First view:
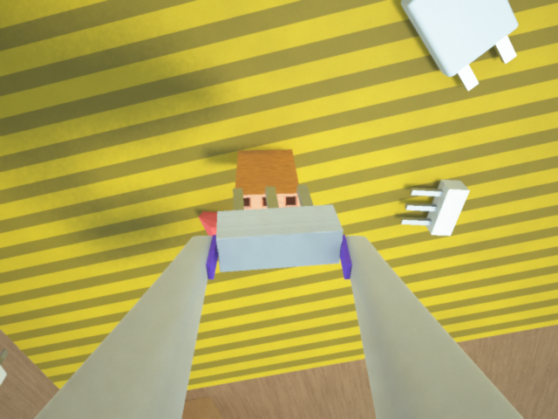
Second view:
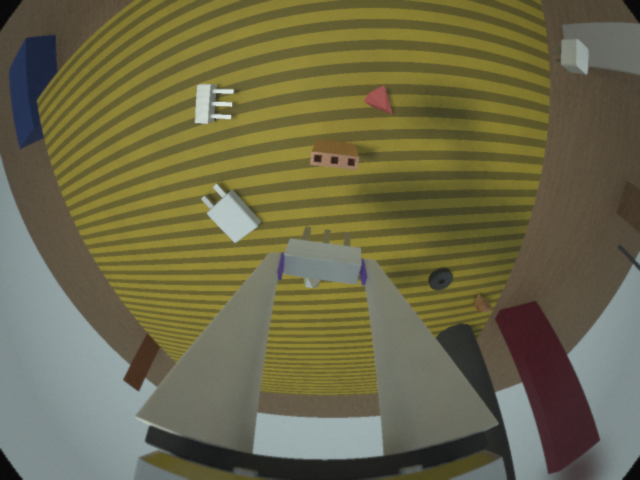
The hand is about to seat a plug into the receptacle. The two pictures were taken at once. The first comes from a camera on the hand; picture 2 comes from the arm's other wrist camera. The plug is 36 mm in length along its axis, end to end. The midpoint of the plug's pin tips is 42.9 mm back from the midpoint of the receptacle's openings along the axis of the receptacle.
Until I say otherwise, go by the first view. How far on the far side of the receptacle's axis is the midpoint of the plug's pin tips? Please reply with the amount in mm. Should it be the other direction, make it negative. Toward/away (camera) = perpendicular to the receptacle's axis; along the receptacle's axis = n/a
-33.0
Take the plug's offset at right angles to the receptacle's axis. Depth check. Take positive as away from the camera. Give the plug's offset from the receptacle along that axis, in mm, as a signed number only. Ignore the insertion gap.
-33.0
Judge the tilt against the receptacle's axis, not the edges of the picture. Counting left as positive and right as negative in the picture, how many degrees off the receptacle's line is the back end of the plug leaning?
-3°
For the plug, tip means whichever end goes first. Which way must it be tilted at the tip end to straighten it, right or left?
right
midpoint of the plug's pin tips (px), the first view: [270, 190]
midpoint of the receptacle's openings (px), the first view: [267, 202]
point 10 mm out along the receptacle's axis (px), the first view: [268, 213]
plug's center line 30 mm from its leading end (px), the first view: [278, 240]
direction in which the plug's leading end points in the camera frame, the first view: [-0.11, -0.56, 0.82]
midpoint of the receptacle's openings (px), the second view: [334, 160]
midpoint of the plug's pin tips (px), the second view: [327, 232]
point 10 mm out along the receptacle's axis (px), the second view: [334, 164]
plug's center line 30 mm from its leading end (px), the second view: [322, 263]
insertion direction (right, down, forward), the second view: [0.05, -0.55, 0.83]
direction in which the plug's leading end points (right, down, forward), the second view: [0.11, -0.55, 0.83]
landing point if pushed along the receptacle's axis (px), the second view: [329, 202]
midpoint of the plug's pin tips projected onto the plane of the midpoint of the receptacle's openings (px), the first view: [267, 143]
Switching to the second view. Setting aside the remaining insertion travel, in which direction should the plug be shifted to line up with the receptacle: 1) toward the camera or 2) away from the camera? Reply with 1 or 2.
1
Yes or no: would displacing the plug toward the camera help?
Yes
